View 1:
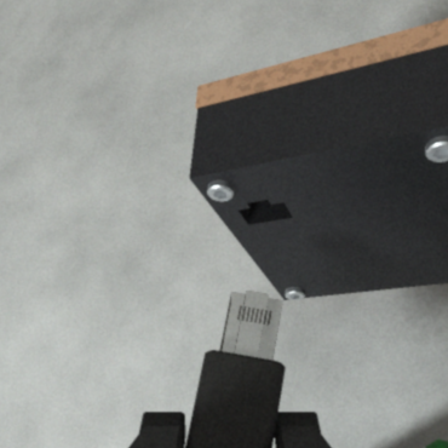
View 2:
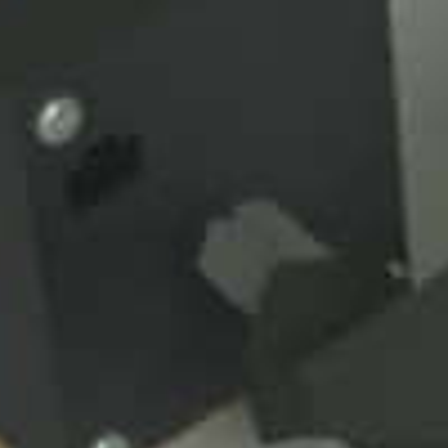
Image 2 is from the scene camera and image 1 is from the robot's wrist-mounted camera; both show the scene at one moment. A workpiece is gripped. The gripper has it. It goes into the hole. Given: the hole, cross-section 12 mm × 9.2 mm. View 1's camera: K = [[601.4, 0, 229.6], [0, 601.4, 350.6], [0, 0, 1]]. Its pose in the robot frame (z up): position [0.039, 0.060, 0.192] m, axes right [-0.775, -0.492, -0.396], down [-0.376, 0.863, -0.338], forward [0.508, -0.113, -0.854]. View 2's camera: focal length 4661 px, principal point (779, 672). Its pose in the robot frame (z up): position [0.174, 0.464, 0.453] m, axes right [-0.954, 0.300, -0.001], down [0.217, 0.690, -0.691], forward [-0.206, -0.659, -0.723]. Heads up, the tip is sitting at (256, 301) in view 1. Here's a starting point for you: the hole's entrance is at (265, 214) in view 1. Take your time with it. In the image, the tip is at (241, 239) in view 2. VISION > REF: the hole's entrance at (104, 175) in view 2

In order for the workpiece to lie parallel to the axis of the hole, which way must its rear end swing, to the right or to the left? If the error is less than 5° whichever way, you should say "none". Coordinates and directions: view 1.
right

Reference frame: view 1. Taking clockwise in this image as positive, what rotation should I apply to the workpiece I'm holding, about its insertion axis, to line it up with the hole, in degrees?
-23°

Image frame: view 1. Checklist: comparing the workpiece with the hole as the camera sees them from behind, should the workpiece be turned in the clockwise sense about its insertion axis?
No

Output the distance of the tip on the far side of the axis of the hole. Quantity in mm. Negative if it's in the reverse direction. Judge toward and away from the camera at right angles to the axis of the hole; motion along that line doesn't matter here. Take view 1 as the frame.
-4.5

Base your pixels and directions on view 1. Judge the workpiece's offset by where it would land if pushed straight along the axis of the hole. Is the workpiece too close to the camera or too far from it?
Too close

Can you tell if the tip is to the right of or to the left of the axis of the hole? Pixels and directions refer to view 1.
left
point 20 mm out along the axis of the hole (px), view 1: (260, 287)
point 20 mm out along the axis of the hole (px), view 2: (206, 249)
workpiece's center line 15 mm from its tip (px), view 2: (310, 303)
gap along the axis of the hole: 25.7 mm
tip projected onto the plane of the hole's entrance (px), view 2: (107, 143)
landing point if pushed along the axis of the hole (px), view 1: (263, 203)

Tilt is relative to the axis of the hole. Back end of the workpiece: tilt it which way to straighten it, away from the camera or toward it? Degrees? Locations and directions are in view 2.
Away from the camera, 4°

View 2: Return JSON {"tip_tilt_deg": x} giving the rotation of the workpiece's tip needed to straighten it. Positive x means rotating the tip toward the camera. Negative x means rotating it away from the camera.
{"tip_tilt_deg": 4}
